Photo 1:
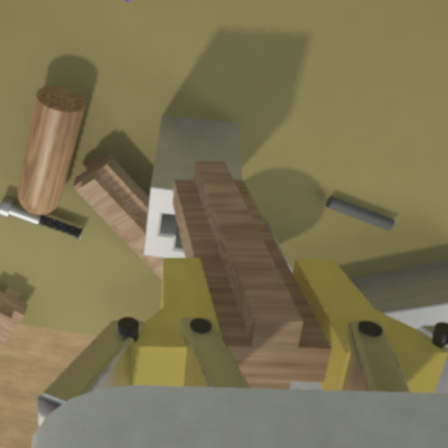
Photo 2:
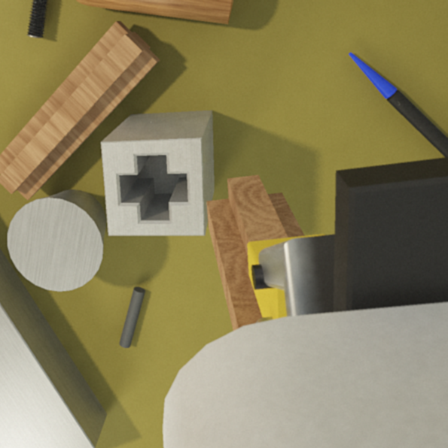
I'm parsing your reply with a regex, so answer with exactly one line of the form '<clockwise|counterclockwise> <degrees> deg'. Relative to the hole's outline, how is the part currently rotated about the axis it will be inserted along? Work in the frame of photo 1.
counterclockwise 3 deg
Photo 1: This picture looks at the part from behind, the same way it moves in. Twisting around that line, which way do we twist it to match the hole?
Clockwise.
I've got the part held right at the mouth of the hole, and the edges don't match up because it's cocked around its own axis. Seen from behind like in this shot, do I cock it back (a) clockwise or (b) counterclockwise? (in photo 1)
a
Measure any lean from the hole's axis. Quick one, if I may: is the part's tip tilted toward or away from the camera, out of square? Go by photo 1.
Away
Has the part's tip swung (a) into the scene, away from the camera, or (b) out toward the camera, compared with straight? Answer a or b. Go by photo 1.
a
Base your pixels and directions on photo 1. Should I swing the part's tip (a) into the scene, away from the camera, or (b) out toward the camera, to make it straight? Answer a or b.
b
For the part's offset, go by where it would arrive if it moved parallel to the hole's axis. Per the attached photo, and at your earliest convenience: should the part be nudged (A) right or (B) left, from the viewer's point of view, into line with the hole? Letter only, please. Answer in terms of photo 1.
B
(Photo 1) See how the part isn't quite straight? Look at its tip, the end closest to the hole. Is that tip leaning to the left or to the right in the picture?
Left
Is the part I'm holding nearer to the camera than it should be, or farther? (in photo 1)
It's nearer than it should be.
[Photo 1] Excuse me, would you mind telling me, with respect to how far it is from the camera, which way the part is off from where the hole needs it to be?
Too near the camera
